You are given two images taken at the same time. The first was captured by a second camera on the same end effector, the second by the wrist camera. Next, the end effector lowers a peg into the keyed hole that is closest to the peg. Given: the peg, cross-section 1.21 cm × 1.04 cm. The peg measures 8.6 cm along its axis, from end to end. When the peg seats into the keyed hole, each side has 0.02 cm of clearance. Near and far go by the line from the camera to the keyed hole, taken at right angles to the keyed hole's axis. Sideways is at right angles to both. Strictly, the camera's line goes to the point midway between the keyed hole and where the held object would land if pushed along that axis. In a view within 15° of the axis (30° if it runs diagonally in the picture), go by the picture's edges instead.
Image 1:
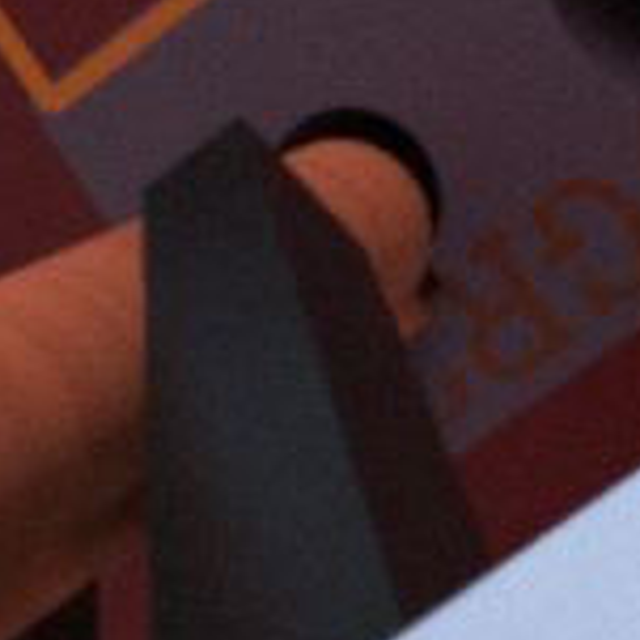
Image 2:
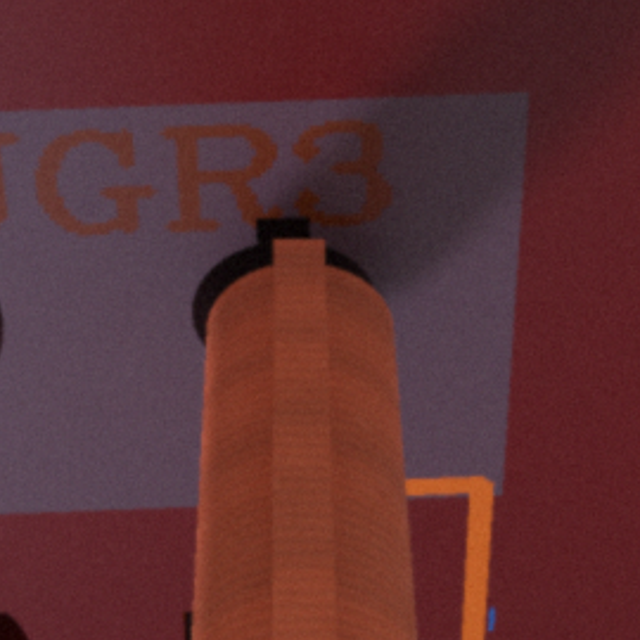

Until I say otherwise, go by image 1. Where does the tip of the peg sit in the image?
x=341, y=232
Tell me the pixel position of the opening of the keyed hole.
x=352, y=199
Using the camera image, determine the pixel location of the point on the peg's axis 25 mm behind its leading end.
x=226, y=296
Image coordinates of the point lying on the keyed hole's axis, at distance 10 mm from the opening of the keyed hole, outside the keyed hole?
x=304, y=224
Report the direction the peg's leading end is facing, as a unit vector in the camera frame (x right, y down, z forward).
[0.31, 0.02, 0.95]
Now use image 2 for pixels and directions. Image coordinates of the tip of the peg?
x=300, y=333
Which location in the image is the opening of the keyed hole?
x=284, y=310
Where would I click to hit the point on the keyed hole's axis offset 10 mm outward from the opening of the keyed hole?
x=293, y=449
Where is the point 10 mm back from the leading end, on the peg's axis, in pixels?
x=302, y=478
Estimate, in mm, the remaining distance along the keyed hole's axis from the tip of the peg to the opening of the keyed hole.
3.0 mm
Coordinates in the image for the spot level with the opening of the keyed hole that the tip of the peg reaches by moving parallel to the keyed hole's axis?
x=297, y=294
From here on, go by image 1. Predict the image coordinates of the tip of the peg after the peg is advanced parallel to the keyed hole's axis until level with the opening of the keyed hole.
x=355, y=224
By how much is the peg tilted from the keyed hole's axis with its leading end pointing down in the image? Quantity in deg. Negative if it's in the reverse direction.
0
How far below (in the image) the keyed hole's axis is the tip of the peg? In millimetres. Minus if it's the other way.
1.3
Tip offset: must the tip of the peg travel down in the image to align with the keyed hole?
No
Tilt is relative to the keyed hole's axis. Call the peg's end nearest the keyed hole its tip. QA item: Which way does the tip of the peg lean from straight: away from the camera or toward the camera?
The tip leans 3° away from the camera.
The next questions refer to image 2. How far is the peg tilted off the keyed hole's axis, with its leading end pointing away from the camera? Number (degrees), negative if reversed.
0
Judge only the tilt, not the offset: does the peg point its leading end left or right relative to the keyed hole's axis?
Right
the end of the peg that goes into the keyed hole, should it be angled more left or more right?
left
